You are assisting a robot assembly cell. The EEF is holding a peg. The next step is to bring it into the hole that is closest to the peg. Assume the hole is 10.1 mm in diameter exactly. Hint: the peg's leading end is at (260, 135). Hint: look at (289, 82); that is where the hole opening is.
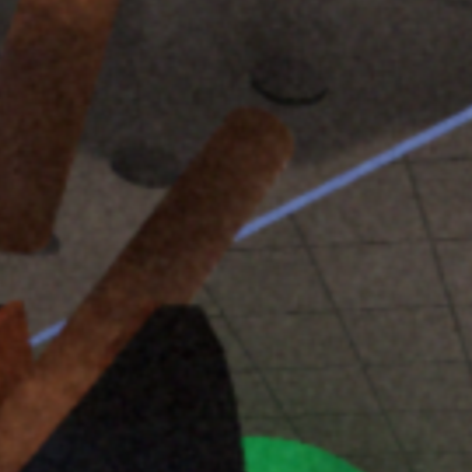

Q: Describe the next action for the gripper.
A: Tilt the peg's rear end 19 degrees to the right and 6 degrees further from the camera, pivoting on its leading end. Move the peg 2.4 mm to the right and 3.1 mm nearer to the camera. Then guide it straight in.
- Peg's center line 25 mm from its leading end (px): (160, 271)
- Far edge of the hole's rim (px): (284, 106)
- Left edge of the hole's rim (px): (249, 74)
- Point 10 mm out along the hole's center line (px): (279, 142)
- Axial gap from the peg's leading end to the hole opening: 7.1 mm
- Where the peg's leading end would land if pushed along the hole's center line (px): (267, 93)
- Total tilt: 20 degrees
